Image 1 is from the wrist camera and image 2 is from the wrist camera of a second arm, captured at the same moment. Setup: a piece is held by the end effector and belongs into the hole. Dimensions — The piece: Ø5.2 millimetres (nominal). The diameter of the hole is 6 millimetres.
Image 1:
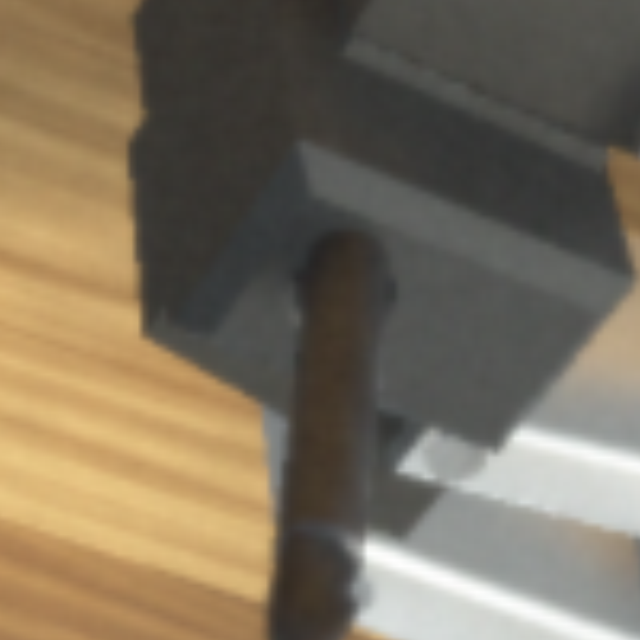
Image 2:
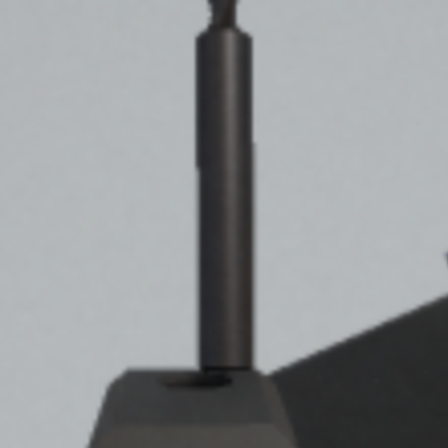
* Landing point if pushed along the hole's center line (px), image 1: [347, 254]
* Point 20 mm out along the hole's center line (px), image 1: [379, 513]
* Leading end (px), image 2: [227, 371]
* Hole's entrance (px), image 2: [193, 381]

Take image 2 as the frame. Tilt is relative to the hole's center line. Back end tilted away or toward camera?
away

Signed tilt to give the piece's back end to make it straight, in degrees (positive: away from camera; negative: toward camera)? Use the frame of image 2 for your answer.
-12°

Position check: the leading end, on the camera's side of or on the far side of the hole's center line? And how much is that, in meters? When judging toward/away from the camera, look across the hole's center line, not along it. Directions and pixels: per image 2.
0.0015 m to the far side

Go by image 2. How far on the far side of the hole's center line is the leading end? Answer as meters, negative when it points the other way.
0.0015
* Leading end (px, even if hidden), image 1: [348, 260]
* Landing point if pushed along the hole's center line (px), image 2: [227, 377]

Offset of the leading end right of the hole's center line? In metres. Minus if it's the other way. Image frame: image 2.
0.0030
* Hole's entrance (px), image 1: [341, 297]
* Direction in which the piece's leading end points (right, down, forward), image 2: [0.01, 1.00, 0.03]
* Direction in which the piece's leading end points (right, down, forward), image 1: [0.12, -0.73, 0.68]
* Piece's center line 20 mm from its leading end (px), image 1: [328, 450]
